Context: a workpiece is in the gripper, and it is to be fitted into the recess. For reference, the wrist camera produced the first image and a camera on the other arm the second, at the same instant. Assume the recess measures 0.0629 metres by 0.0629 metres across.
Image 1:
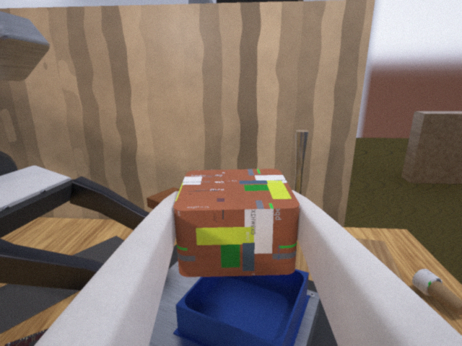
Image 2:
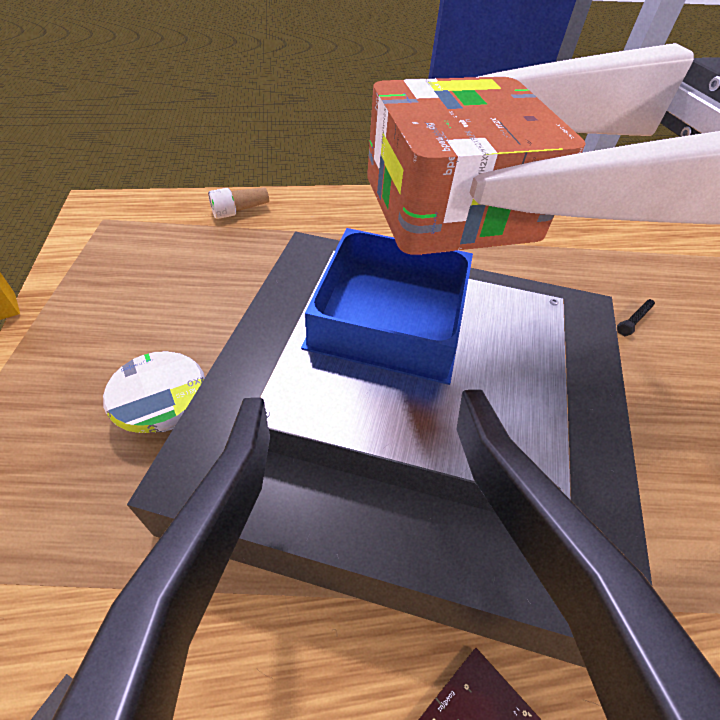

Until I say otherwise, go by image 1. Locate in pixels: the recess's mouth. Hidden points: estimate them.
(247, 287)

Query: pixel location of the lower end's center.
(235, 242)

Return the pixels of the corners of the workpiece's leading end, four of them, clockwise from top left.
(190, 220), (276, 218), (297, 274), (177, 277)

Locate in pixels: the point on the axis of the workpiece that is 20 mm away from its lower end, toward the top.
(235, 210)

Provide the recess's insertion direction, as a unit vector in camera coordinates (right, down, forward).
[0.00, 0.95, 0.32]

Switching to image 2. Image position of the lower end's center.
(451, 203)

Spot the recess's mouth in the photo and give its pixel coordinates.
(395, 280)

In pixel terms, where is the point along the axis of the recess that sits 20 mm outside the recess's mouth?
(400, 244)

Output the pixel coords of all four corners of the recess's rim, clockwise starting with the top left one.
(348, 229), (470, 254), (454, 344), (308, 311)

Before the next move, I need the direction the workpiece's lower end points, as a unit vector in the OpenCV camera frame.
[-0.05, 0.63, 0.78]

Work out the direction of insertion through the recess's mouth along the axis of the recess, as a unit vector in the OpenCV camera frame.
[-0.05, 0.64, 0.77]

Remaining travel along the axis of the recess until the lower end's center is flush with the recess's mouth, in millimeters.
43 mm

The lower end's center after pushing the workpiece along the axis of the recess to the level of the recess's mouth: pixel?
(431, 289)

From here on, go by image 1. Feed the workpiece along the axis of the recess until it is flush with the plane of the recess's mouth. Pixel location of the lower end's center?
(235, 305)

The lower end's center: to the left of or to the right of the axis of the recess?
left

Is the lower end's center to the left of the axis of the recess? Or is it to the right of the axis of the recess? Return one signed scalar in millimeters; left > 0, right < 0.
7

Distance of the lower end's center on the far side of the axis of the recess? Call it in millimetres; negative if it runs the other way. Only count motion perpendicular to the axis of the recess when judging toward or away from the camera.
-15

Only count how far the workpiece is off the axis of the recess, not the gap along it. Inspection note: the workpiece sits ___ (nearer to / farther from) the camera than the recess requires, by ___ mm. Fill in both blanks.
Nearer to, 15 mm

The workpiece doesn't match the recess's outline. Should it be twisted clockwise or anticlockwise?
clockwise
